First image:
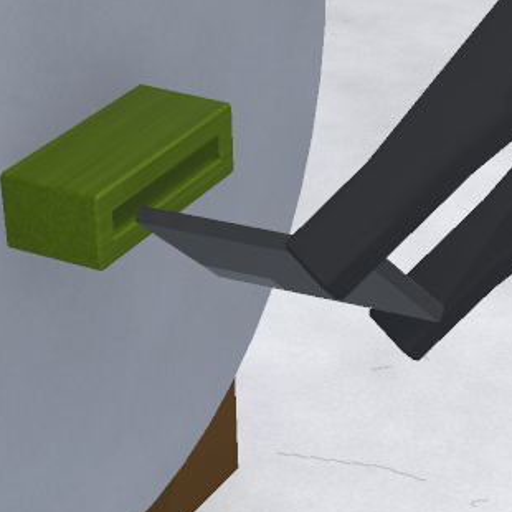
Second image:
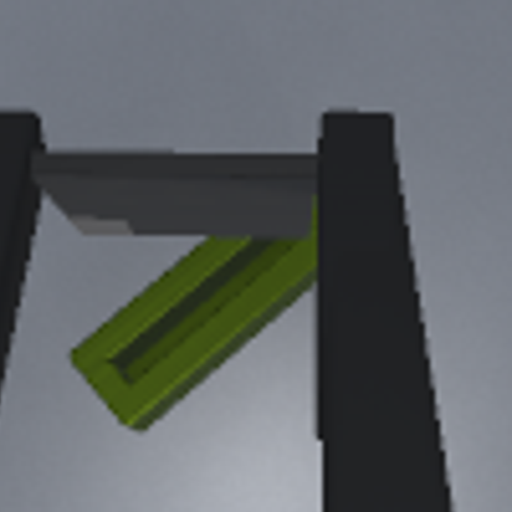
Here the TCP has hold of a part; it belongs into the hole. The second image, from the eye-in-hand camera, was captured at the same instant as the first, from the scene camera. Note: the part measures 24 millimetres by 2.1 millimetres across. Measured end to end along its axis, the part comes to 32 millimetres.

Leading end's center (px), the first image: (180, 242)
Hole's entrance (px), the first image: (170, 184)
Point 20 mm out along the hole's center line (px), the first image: (311, 217)
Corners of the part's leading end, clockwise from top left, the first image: (138, 204), (222, 261), (217, 276), (133, 221)
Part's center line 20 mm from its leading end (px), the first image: (322, 270)
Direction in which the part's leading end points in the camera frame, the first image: [-0.90, -0.21, 0.38]
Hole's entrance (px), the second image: (211, 292)
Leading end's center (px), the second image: (195, 226)
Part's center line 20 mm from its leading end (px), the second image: (183, 191)
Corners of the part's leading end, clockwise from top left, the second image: (82, 215), (308, 219), (308, 238), (81, 234)
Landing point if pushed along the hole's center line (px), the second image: (197, 232)
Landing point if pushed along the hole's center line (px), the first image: (159, 237)

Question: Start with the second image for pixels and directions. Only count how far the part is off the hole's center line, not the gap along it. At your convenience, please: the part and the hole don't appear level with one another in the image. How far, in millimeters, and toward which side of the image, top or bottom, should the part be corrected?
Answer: Toward the bottom, 6.6 mm

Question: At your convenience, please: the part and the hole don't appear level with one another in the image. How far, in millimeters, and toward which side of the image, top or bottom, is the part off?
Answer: Toward the top, 6.6 mm

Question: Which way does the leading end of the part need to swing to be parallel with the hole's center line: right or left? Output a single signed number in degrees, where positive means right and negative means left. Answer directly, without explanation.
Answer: 1

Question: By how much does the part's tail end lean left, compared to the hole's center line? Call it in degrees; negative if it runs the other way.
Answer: -1

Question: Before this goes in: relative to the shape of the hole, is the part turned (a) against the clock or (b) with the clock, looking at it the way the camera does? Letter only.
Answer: b

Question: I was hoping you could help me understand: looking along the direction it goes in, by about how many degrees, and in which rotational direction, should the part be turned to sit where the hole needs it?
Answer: 42° counterclockwise

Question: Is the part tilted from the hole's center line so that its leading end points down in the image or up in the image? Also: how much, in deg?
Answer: 2° up

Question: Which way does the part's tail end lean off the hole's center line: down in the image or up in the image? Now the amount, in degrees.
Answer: 2° down

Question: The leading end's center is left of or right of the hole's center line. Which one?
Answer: Left

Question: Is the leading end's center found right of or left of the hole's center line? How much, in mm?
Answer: 1.7 mm left
